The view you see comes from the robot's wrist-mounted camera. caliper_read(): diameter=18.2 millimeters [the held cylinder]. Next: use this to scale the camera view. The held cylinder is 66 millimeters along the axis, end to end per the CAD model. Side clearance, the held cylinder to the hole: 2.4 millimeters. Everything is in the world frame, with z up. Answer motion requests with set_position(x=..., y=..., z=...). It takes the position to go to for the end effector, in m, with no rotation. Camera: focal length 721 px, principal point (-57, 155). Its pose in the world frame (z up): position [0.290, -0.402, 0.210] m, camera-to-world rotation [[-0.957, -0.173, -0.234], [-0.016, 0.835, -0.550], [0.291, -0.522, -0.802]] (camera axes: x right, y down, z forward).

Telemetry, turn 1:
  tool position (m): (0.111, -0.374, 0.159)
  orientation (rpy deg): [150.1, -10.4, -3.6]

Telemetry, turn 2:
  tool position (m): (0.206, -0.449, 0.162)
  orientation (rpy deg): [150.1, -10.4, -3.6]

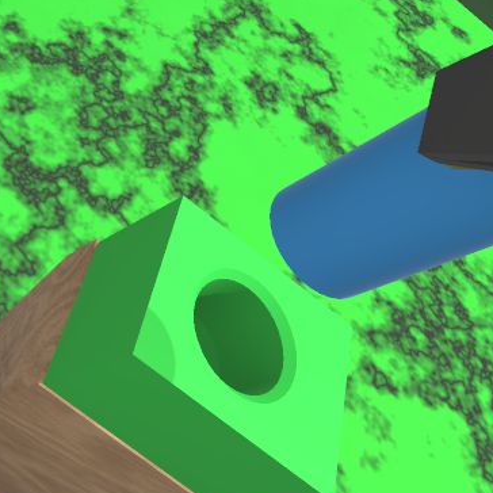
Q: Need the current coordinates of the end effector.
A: (0.206, -0.449, 0.162)
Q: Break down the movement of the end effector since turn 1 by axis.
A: (0.095, -0.075, 0.003)
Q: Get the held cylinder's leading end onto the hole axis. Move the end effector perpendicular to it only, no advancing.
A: set_position(x=0.187, y=-0.446, z=0.159)
